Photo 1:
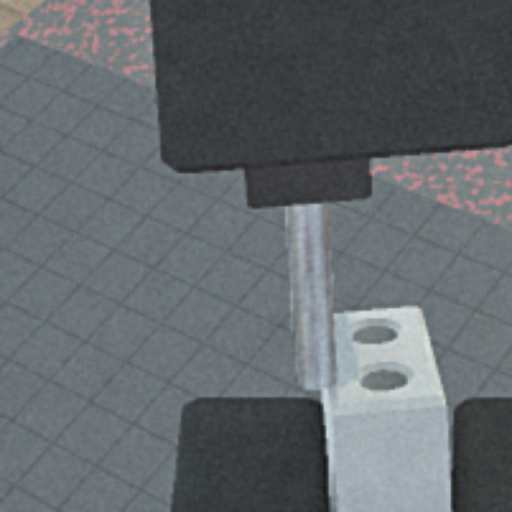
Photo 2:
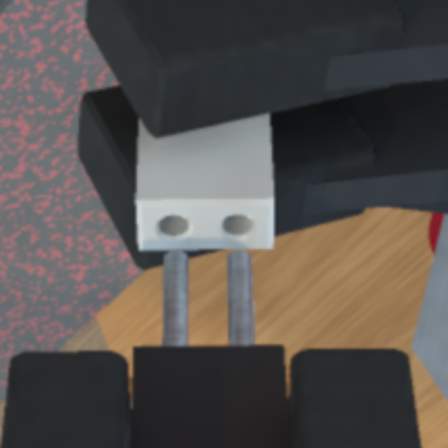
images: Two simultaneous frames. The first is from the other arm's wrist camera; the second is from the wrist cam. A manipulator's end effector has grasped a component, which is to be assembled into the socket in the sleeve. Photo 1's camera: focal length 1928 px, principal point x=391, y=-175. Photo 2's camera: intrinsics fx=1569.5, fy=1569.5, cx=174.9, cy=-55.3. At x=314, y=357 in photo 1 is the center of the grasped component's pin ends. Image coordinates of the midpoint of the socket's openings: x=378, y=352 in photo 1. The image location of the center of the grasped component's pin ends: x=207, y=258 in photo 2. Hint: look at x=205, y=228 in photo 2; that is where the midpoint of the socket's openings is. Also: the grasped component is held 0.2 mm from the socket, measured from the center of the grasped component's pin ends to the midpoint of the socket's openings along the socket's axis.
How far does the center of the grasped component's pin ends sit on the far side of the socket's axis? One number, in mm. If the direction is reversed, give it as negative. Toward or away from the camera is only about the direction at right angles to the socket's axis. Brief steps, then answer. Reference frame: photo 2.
Photo 2: tip at x=207, y=258, socket at x=205, y=228
Photo 1: tip at x=314, y=357, socket at x=378, y=352
Let g be the gap along the axis, d the offset away from photo 2's camera, and s the offset to the right in photo 2
s ≈ 0.1 mm
In photo 2 it looks 2.4 mm out along the axis: 0.74 g + 0.67 d = 2.4
In photo 1 it looks -3.4 mm across the axis (right is positive): -1.0 d + 0.07 s = -3.4
Solving: g = 0.2 mm, d = 3.4 mm
So: +3.4
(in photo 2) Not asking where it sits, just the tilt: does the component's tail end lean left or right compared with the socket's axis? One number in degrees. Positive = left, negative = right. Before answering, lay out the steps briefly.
Tip at x=207, y=258
10 mm back along its center line: x=209, y=359
If it were straight, that would be at x=208, y=359
The difference has a component of 0.3 px right
At about 13.24 px/mm, that's 0.3 / 13.24 = 0.0 mm
Its tail end leans asin(0.0 / 10) = 0° that way
So: 0
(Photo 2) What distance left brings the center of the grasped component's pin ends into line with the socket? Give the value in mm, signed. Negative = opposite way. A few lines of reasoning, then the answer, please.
Tip at x=207, y=258, socket at x=205, y=228
Gap along the axis ≈ 0.2 mm
Pushed straight in, it lands at x=207, y=257
Its miss has a component of 1.7 px right
Scale that way ≈ 12.5 px/mm
Offset = 1.7 / 12.5 = 0.1 mm
So: +0.1
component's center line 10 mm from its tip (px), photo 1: x=304, y=178
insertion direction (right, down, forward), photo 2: [0.01, -0.61, 0.79]
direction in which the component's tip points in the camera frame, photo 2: [0.01, -0.61, 0.79]
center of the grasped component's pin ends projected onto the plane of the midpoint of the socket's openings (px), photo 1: x=314, y=359
